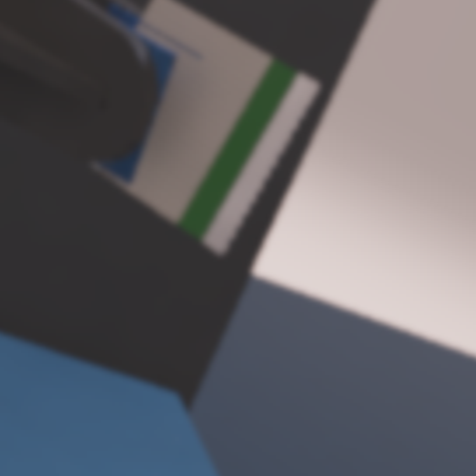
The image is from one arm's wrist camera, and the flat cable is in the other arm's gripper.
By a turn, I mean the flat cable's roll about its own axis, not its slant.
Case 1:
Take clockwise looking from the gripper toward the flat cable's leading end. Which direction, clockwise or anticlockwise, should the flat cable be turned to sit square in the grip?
clockwise

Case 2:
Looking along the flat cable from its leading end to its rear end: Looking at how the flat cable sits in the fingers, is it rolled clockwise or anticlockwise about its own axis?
clockwise
